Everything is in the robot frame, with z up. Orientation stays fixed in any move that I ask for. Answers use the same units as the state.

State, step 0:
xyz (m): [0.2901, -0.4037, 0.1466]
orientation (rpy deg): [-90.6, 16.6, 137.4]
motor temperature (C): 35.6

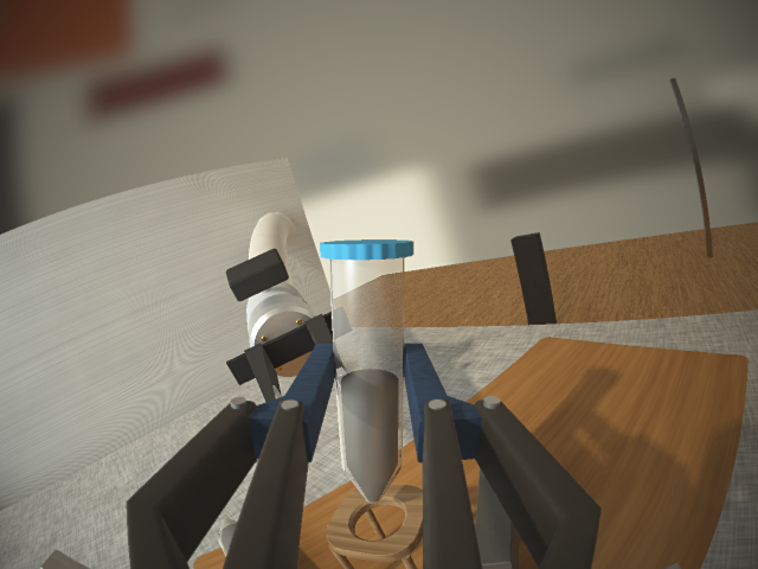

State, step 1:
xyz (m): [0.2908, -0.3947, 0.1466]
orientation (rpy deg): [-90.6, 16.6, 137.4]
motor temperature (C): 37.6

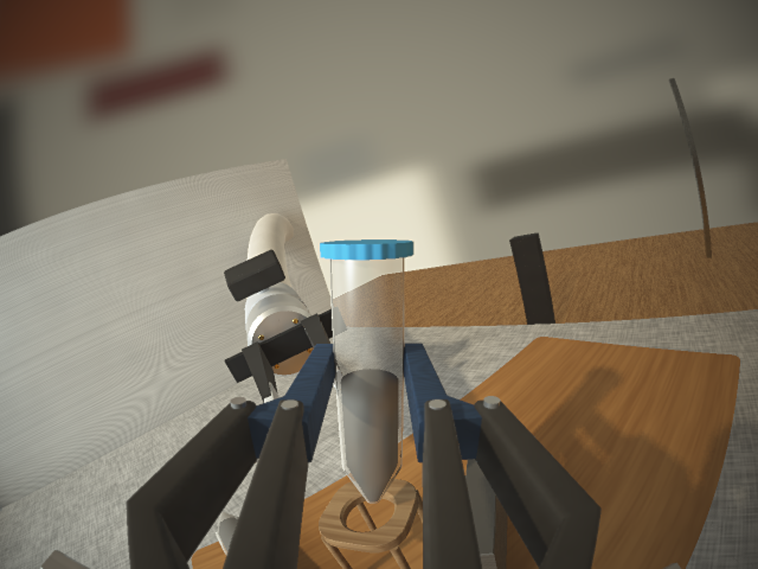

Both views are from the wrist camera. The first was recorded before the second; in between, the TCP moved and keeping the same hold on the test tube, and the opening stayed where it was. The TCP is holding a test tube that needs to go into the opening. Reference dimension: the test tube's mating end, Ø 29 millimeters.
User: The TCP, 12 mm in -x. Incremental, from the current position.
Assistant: [-0.0120, 0.0000, 0.0000]
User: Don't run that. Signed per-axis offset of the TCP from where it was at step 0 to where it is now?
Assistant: [0.0007, 0.0090, 0.0000]
